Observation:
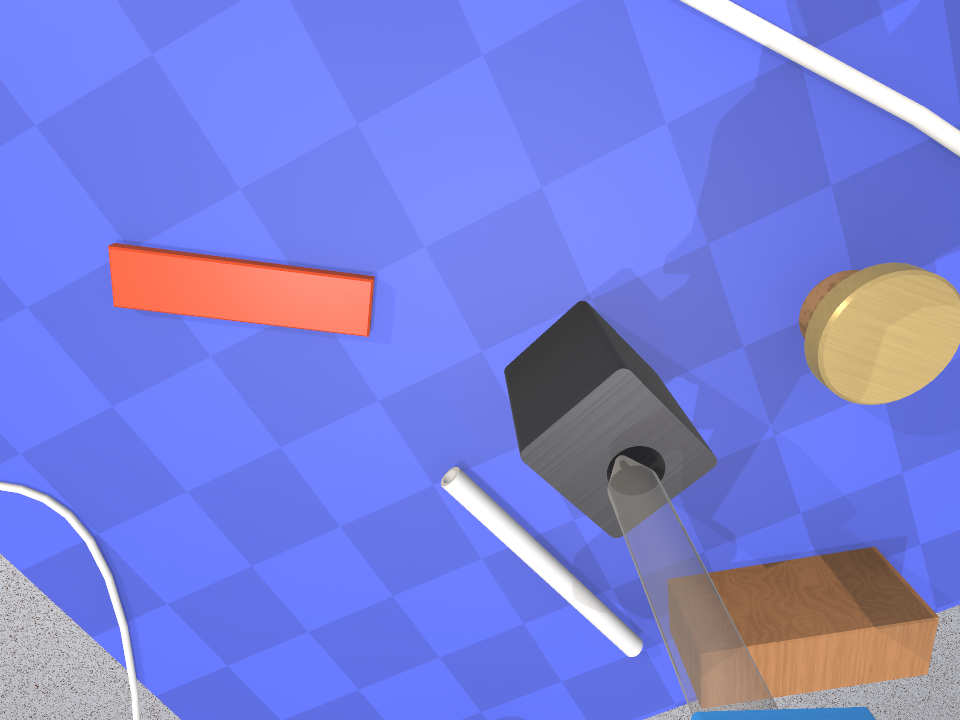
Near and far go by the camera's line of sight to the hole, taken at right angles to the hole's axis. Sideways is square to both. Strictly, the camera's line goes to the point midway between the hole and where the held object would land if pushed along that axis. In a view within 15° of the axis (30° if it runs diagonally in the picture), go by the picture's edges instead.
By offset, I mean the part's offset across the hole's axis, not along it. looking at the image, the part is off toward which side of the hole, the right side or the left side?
the left side
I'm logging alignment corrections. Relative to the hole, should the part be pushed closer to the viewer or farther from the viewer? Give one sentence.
It should be pushed farther from the viewer.
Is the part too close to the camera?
Yes.
